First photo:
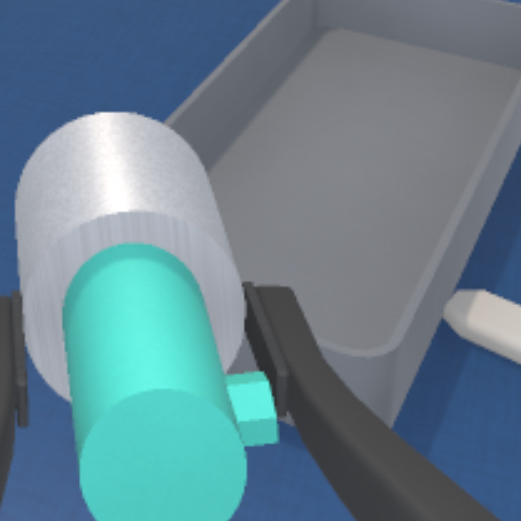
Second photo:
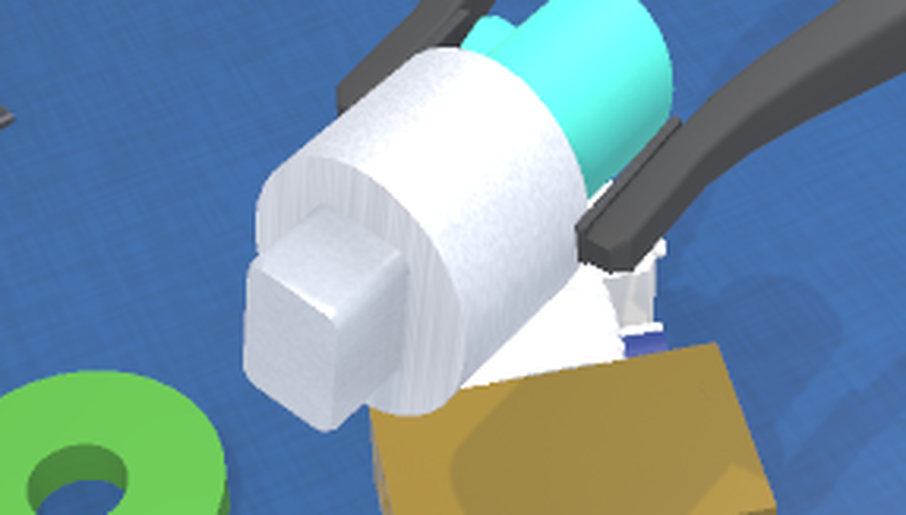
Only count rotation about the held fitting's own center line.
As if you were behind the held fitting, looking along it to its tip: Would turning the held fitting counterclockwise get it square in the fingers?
no
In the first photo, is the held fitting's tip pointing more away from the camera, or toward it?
away
